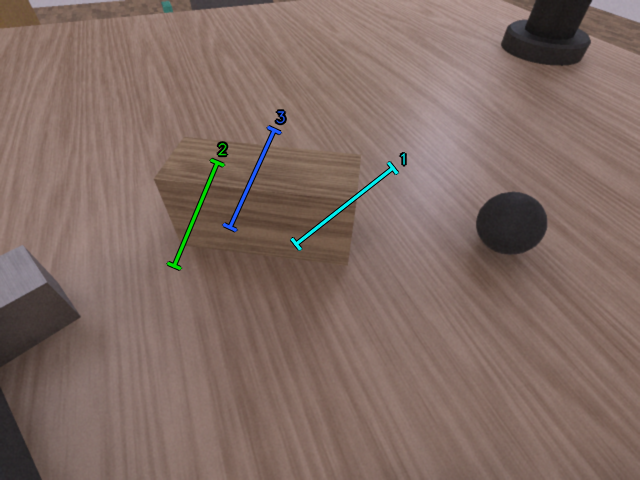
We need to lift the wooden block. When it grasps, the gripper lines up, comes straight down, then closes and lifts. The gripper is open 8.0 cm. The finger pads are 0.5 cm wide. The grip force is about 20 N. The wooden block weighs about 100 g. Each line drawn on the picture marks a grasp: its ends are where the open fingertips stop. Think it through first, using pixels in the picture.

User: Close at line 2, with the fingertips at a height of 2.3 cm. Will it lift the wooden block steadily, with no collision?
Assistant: Open fingertips: (174, 265) and (217, 162)
Way in: clear.
The fingers overlap it by 2.5 cm from their tips.
Width at the pads: 3.6 cm
Once gripped, the pads press on it head-on.
Weight: about 100 g
Center of mass: (266, 202), 3.7 cm horizontally from the middle of where it's gripped
The pads can hold that.
Answer: Yes
